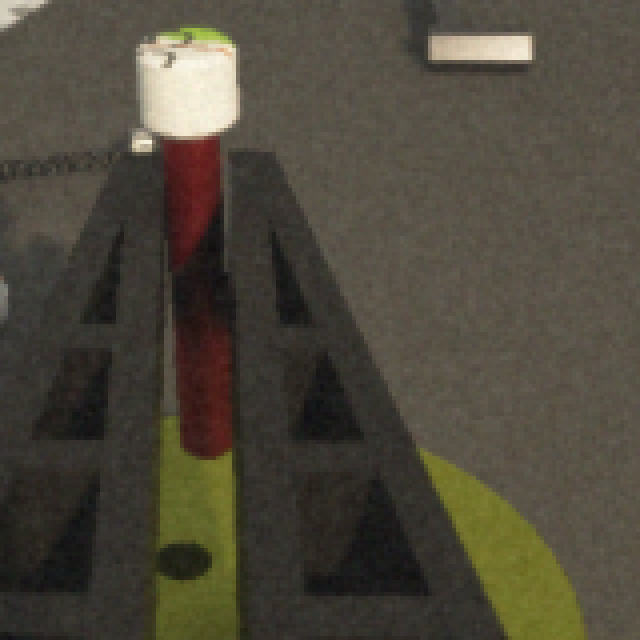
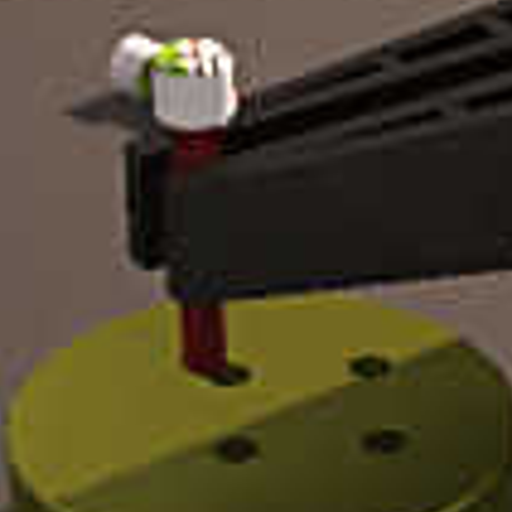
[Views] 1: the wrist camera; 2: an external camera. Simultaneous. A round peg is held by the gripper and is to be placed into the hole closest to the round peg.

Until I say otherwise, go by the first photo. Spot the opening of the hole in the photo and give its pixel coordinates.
[183, 560]
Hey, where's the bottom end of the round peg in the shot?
[208, 449]
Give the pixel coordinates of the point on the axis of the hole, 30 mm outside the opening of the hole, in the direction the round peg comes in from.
[174, 232]
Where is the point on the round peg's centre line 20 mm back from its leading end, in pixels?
[195, 227]
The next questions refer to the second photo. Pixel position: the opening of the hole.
[236, 450]
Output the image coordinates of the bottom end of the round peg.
[204, 368]
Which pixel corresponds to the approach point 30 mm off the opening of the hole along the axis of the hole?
[227, 188]
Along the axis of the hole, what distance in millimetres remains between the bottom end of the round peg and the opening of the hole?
9.1 mm
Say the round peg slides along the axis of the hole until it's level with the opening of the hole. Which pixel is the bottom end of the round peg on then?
[207, 445]
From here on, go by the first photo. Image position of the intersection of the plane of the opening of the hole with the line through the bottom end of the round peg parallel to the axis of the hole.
[210, 543]
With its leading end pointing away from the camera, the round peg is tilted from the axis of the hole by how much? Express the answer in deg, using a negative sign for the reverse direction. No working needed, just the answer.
-1.0
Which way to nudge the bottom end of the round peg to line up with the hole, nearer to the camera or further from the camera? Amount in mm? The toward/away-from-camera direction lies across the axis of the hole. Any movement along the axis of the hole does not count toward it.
2.1 mm nearer
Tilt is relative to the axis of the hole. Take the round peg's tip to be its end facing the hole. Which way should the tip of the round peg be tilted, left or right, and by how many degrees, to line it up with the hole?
Left, 1.8 degrees
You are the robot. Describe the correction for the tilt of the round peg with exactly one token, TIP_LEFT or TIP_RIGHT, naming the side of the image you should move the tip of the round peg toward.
TIP_LEFT
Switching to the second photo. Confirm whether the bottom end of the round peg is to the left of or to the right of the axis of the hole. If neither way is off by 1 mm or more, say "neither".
left
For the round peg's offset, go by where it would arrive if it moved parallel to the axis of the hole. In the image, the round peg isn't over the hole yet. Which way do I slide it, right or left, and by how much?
Right, 2.9 mm
